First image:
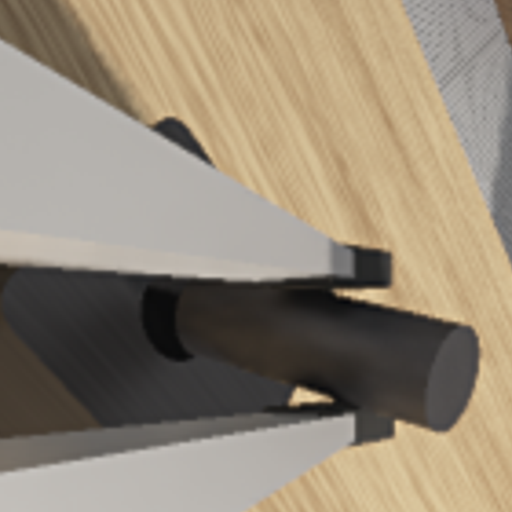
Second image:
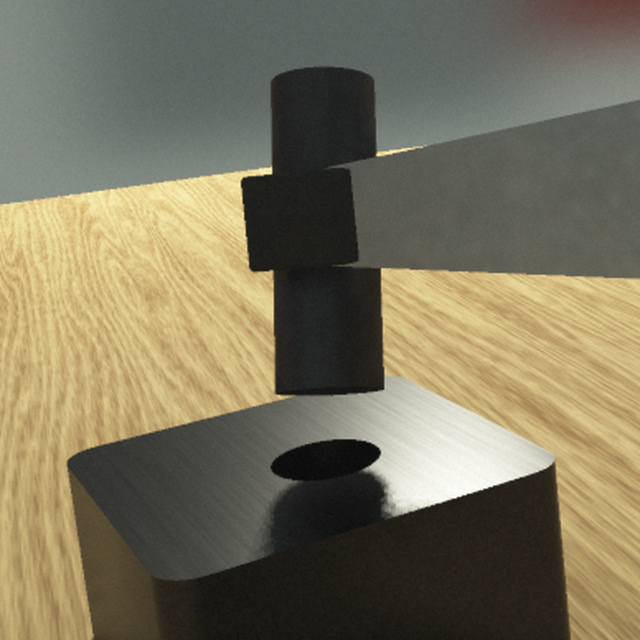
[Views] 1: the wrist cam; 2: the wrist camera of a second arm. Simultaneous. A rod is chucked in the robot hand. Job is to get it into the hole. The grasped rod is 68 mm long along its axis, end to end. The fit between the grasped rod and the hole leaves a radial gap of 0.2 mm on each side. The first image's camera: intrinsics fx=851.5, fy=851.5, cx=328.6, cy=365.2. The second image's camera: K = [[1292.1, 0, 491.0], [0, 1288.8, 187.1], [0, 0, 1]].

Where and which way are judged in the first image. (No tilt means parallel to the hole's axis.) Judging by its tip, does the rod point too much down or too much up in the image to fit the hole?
up
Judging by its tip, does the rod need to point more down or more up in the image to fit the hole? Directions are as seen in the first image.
down
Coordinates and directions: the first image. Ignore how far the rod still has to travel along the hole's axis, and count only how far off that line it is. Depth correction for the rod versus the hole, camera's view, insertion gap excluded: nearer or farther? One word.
farther
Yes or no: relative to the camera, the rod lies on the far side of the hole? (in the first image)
No
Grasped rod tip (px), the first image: [209, 310]
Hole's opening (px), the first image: [175, 317]
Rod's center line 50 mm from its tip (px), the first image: [380, 358]
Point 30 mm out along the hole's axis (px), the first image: [261, 295]
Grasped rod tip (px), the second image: [330, 391]
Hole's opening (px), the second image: [325, 459]
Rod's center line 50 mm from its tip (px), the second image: [324, 160]
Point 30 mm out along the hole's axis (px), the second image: [309, 322]
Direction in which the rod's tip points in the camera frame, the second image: [0.05, 0.97, -0.22]
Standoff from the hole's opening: 14.6 mm
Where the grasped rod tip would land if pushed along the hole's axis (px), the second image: [337, 457]
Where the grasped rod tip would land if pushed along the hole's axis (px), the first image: [169, 321]
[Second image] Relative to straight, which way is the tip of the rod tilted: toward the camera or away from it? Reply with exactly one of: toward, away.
toward
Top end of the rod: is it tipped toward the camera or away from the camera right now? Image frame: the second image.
away
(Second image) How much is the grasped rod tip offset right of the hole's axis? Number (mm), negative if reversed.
2.5
